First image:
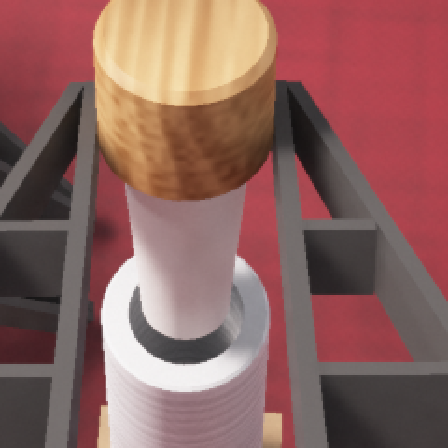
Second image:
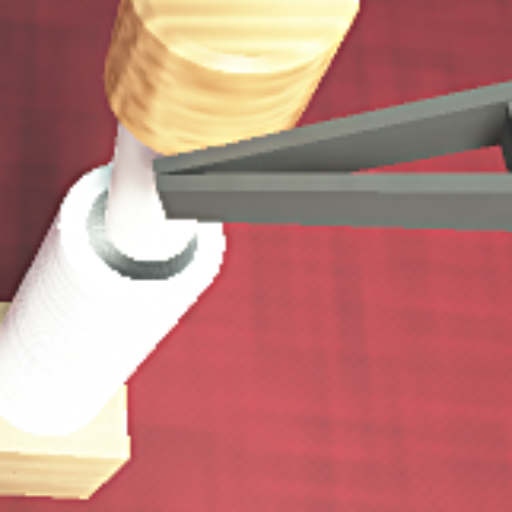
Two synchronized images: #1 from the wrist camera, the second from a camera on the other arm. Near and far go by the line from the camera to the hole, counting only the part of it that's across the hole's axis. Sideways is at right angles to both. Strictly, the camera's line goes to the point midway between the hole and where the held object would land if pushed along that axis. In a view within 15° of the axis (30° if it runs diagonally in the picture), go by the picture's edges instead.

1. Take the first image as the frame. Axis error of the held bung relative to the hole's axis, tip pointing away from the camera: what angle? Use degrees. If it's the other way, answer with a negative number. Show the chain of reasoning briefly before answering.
If it were straight, the held bung would be seen about 29° from end-on
It's seen about 36° from end-on
Its back end leans 36 - 29 = 7° away from the camera, so its tip points toward the camera
=> -7
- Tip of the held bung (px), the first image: [185, 302]
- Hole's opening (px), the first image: [185, 311]
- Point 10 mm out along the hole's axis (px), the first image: [185, 269]
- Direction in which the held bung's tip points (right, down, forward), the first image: [-0.01, 0.78, 0.63]
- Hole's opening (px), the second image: [142, 230]
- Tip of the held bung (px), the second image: [148, 222]
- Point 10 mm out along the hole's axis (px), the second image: [168, 192]
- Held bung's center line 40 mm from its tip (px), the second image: [226, 22]
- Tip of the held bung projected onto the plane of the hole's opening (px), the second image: [142, 230]
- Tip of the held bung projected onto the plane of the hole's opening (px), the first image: [185, 312]
